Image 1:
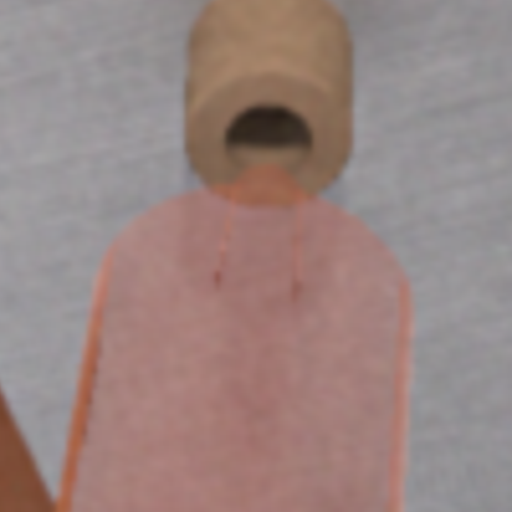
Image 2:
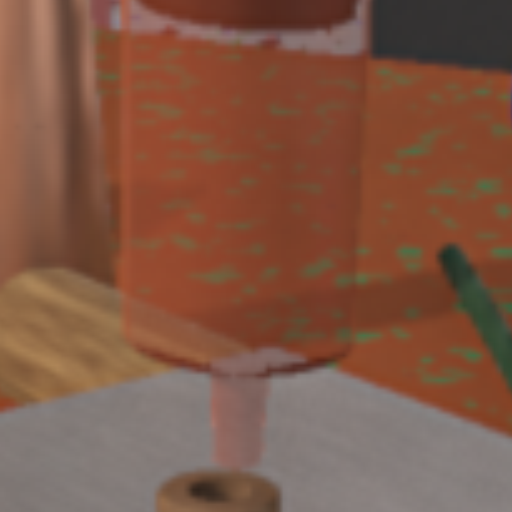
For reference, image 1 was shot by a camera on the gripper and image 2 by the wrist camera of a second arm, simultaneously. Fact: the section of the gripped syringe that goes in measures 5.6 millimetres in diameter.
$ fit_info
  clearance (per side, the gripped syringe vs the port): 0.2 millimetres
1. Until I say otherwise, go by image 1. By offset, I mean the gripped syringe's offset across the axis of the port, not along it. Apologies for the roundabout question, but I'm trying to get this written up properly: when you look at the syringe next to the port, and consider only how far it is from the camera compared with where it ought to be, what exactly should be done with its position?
Move it closer to the camera
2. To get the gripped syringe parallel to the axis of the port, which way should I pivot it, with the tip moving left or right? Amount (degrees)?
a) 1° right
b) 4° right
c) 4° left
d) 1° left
c
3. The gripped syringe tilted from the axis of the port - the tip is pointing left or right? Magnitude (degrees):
right, 4°
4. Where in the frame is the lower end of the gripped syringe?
(267, 191)
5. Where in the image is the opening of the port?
(268, 141)
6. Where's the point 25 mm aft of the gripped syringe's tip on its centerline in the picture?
(238, 445)
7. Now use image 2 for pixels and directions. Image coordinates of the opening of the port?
(219, 489)
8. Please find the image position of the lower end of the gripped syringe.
(237, 459)
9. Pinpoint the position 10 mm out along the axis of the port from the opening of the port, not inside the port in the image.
(218, 392)
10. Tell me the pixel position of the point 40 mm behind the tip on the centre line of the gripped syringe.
(246, 49)
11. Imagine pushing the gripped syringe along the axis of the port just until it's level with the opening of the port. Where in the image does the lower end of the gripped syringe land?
(237, 487)
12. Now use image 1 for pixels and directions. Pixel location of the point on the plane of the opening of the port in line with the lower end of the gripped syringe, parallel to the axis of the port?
(267, 164)
